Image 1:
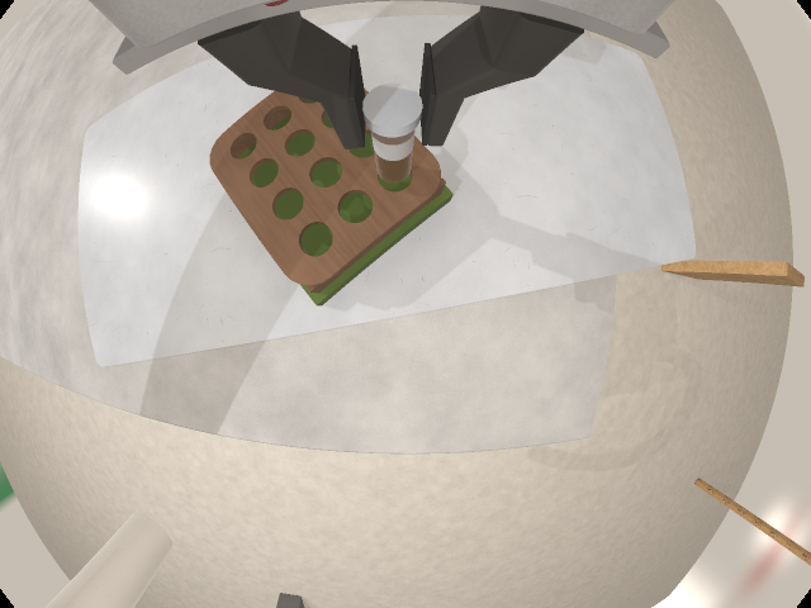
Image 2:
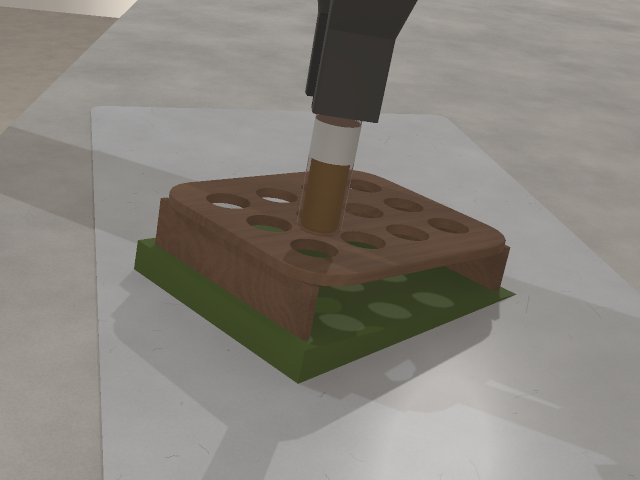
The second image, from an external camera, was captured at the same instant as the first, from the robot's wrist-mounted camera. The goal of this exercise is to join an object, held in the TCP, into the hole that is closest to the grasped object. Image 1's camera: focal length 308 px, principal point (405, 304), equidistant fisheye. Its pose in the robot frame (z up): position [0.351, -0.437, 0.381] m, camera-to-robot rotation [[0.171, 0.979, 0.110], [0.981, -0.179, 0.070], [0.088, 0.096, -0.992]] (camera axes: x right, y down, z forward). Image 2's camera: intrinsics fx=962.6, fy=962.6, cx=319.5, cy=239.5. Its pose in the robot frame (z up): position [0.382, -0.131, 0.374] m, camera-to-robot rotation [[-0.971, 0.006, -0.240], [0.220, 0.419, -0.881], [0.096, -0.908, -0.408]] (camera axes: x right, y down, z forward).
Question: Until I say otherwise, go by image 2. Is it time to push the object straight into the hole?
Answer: Yes. It's lined up and straight, so push it straight in.
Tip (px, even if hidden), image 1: (394, 169)
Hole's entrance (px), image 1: (394, 175)
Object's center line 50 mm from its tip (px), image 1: (392, 107)
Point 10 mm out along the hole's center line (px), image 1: (394, 167)
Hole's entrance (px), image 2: (314, 248)
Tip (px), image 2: (318, 229)
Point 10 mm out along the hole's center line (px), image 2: (319, 220)
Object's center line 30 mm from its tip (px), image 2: (334, 144)
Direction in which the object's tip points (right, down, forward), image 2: [-0.17, 0.92, 0.34]
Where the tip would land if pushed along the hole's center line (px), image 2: (315, 247)
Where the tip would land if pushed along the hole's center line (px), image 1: (394, 175)
